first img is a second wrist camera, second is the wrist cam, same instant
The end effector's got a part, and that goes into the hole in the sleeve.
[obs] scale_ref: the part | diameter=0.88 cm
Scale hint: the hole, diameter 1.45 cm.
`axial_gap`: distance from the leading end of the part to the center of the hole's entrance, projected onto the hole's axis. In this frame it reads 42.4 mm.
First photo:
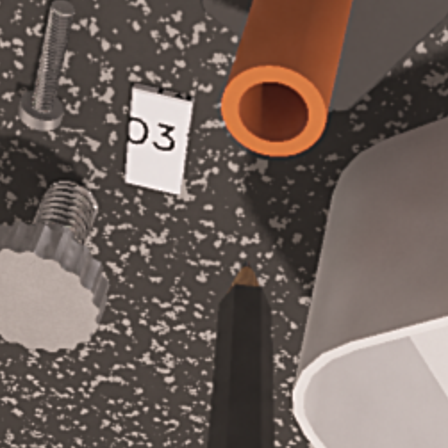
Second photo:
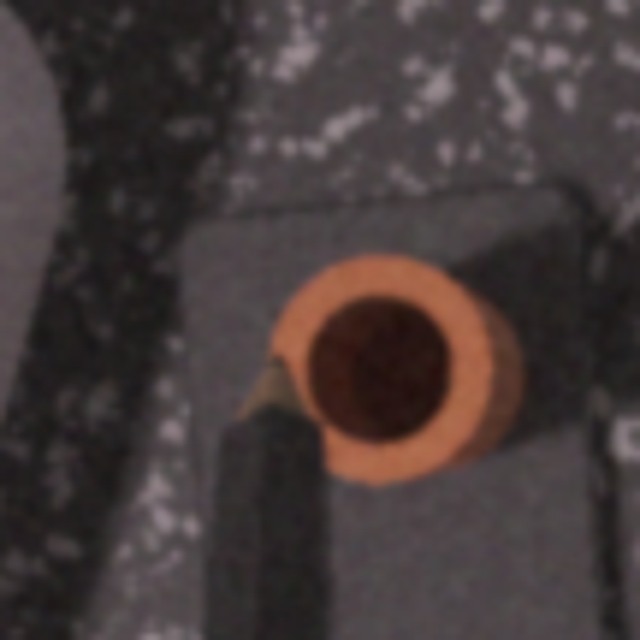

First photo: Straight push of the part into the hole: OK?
No. Tilt the part's tail end 4 degrees left and 24 degrees to the far side, pivoting on its leading end. Move the part 2.4 mm left. Then push it straight in.
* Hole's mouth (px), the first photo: (273, 112)
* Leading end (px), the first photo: (246, 263)
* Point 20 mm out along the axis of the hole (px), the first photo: (256, 175)
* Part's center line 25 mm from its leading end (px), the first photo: (244, 319)
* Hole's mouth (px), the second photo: (379, 369)
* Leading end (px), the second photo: (278, 358)
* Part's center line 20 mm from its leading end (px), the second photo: (275, 458)
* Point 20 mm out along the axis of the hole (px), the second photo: (351, 365)
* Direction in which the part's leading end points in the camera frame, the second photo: [0.03, -0.51, 0.86]
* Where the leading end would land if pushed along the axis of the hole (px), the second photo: (350, 369)
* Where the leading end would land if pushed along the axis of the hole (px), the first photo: (283, 121)
